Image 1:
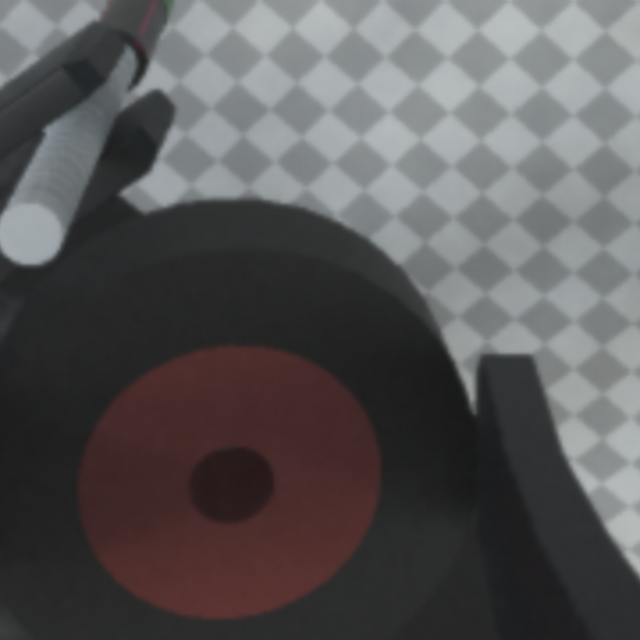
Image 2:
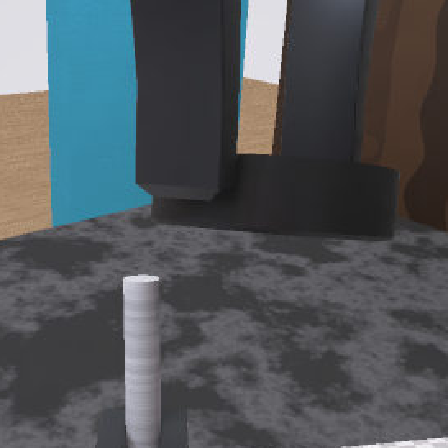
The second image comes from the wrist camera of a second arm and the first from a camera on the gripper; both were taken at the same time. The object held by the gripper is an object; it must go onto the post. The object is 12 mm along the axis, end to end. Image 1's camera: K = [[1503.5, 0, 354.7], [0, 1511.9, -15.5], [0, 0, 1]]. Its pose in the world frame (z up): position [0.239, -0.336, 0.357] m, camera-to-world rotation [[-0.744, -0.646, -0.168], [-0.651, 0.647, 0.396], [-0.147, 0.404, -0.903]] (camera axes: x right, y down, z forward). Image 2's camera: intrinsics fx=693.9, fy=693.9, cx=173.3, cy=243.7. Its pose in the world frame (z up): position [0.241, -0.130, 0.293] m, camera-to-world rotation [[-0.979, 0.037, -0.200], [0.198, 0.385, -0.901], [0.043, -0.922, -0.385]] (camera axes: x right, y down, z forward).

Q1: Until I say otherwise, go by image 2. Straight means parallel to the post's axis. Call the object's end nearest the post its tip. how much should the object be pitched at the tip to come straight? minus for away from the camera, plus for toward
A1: -6°
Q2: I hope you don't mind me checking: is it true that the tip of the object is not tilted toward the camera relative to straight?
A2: No
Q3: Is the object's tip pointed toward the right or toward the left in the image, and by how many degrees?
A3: Toward the left, 4°
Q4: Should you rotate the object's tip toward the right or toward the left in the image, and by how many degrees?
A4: Toward the right, 4°
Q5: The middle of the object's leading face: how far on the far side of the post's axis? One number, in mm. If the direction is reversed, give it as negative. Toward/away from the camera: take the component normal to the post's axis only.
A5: 7.4
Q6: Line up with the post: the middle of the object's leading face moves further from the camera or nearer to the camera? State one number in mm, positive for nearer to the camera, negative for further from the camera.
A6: 7.4
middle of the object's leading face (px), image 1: (222, 414)
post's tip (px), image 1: (29, 234)
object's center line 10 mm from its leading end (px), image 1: (229, 471)
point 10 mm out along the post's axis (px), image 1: (8, 277)
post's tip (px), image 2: (141, 278)
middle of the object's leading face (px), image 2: (269, 231)
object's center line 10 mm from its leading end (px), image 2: (273, 177)
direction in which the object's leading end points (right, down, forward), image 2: [-0.08, 1.00, 0.05]
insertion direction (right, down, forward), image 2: [0.01, 0.99, 0.15]
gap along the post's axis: 7.6 mm
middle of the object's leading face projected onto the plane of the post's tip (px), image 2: (268, 271)
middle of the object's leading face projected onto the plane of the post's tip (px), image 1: (227, 375)
